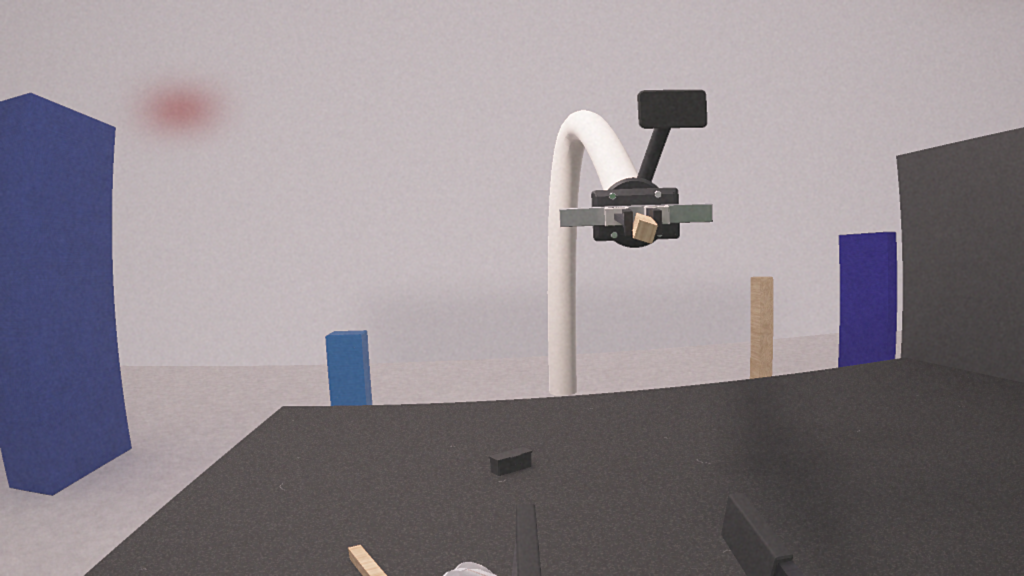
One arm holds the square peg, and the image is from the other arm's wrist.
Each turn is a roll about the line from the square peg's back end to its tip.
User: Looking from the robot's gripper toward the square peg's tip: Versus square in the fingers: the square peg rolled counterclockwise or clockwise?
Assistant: counterclockwise
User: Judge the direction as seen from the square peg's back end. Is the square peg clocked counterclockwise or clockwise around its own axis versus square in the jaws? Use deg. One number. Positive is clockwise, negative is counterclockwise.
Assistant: -19
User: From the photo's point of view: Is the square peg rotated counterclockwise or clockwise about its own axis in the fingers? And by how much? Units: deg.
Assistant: 19° clockwise
